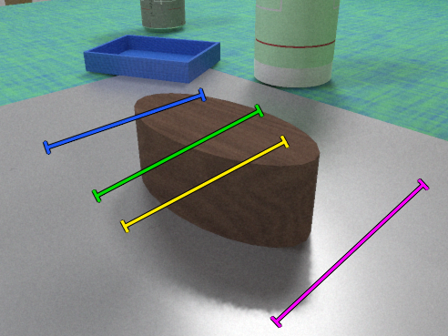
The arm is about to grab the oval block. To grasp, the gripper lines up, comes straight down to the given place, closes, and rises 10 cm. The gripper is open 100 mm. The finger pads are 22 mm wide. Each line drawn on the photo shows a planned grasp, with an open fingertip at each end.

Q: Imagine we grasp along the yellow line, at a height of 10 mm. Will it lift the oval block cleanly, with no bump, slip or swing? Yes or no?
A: Yes
